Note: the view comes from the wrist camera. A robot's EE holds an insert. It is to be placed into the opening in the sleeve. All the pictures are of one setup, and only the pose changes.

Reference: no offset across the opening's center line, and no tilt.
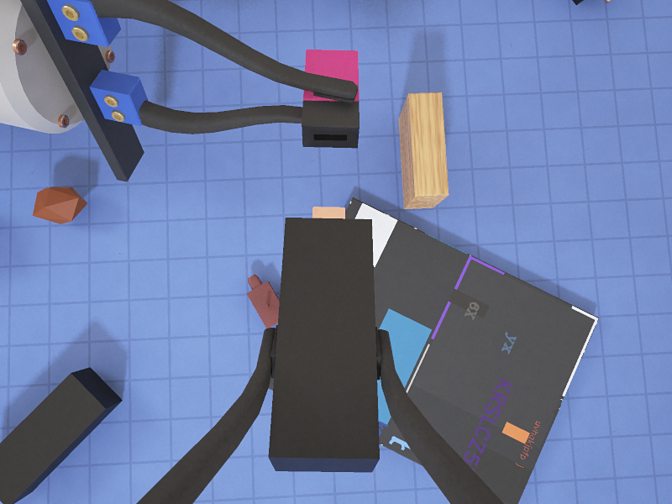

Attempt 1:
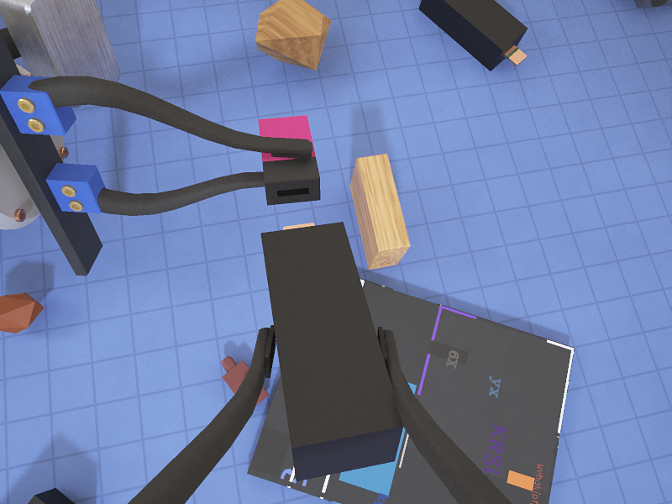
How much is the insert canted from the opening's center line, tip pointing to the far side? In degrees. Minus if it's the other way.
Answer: 0

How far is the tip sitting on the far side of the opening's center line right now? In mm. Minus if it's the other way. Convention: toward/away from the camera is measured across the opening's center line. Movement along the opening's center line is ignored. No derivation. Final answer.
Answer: -2.8

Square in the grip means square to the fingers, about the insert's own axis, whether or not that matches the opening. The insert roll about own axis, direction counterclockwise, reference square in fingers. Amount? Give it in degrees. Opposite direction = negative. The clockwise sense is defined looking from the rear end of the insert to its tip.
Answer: 1

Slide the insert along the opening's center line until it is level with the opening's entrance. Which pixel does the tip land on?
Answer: x=292, y=186

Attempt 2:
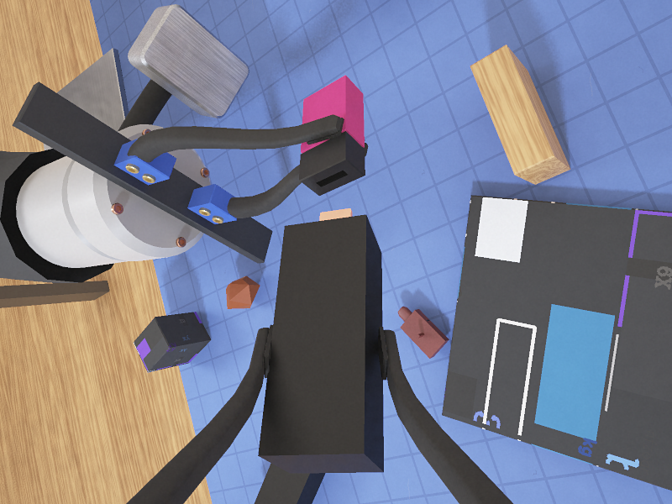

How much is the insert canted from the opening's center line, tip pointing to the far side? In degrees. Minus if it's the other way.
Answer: 2

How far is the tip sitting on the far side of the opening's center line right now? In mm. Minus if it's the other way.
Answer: -0.9

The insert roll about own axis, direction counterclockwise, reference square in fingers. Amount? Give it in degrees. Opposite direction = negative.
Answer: 17

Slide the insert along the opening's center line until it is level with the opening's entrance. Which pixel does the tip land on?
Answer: x=336, y=177

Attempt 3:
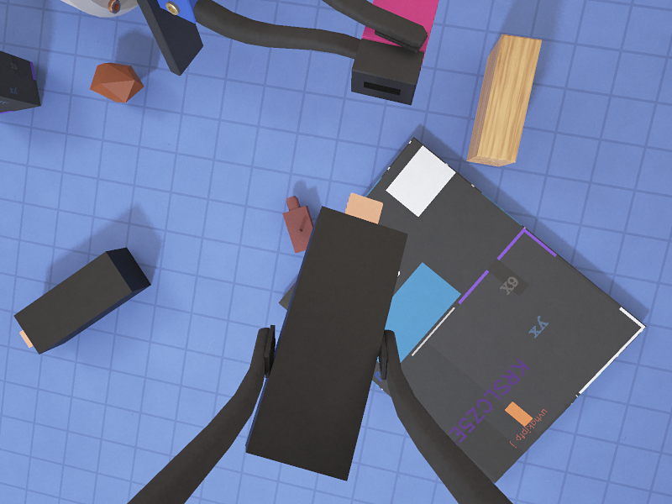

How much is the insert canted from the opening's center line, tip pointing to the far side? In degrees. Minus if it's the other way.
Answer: 0

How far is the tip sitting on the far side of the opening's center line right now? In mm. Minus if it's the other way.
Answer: 8.4

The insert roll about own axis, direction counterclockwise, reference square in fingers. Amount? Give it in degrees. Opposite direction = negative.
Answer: -9

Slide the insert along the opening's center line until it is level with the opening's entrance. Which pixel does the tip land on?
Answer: x=391, y=108

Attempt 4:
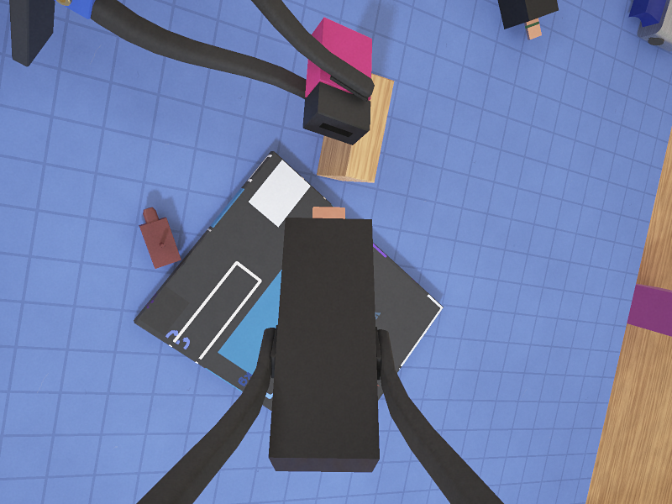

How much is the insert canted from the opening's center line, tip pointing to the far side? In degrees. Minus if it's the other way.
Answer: 10

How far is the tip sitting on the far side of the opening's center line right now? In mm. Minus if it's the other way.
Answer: 1.8

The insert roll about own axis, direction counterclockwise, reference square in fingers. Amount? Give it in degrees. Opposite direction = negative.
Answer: 0

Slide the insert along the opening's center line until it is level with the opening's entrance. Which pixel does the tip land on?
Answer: x=333, y=133

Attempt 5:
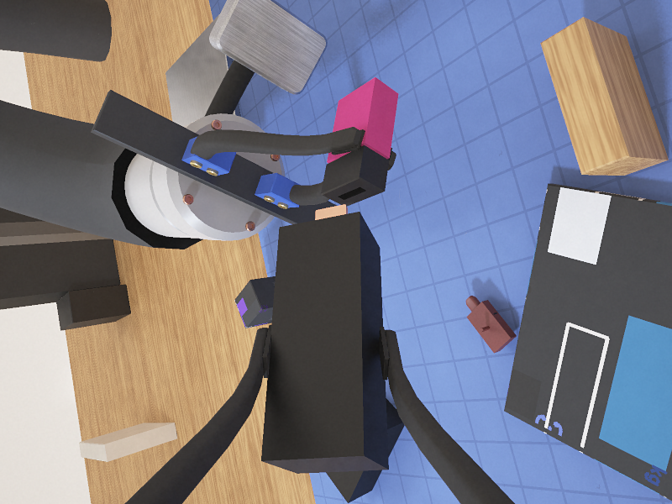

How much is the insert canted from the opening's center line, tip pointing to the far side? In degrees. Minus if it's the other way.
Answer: 10

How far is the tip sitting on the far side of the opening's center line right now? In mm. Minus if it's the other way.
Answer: -2.3

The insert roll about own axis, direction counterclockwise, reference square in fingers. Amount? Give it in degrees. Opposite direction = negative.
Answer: 21

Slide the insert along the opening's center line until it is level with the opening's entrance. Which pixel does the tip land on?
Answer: x=335, y=187

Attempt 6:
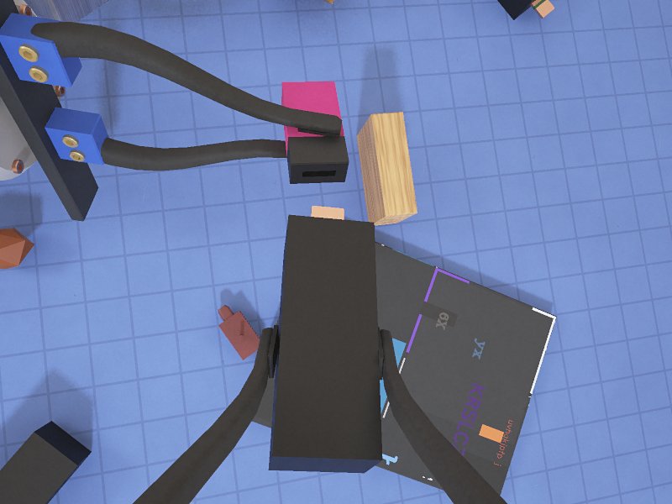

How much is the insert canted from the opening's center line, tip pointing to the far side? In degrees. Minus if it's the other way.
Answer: 1

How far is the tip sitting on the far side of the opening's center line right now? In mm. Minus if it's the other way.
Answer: -4.7

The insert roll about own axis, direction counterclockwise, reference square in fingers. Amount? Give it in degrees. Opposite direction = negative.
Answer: -7

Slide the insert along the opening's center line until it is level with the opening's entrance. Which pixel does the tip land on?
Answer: x=321, y=164

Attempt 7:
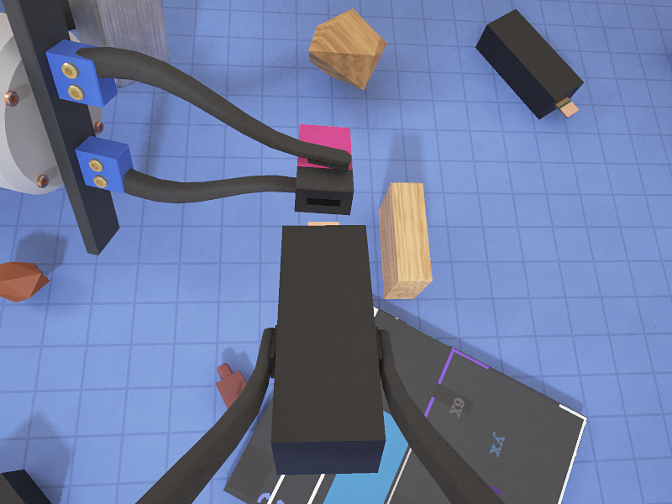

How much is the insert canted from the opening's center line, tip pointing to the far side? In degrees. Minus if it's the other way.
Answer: -3

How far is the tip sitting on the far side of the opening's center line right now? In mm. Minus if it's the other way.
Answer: 0.4

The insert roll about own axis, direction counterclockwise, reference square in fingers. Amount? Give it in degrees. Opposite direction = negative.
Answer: 0

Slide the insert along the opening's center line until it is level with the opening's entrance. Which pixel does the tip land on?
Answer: x=323, y=203
